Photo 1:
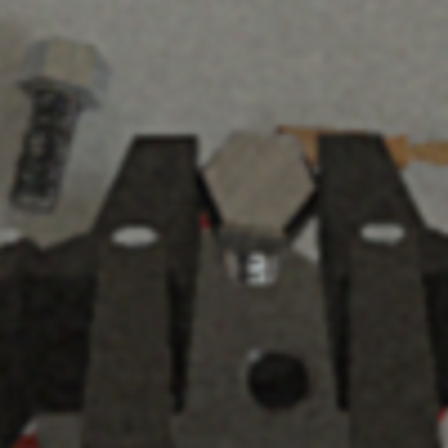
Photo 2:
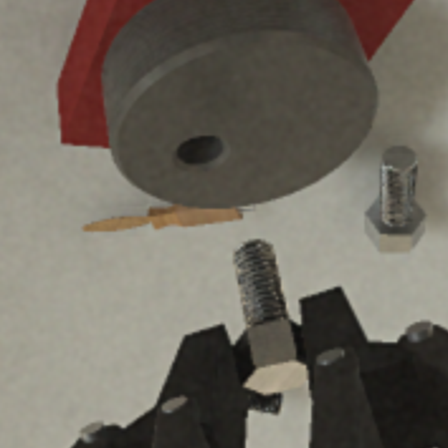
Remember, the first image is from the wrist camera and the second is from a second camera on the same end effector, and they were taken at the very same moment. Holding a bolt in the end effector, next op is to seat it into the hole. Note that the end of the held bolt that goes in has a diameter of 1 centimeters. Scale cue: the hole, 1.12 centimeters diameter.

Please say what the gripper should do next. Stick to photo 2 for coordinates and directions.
Swing the bolt's back end 4.1° farther from the camera, pivoting on its leading end. Shift the bolt 7 mm left and 12 mm closer to the camera. Then push it straight in.
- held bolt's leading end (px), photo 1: (251, 259)
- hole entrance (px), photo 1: (278, 378)
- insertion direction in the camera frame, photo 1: [-0.03, 0.52, 0.85]
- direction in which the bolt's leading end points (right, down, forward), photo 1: [-0.04, 0.46, 0.89]
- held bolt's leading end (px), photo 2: (253, 251)
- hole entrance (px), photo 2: (201, 154)
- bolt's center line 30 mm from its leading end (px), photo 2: (276, 365)
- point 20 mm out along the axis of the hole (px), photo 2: (216, 225)
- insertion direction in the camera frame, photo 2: [-0.22, -0.86, 0.46]
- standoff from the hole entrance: 21 mm
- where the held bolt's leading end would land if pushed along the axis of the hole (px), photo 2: (235, 177)
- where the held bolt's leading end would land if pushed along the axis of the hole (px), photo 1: (250, 307)
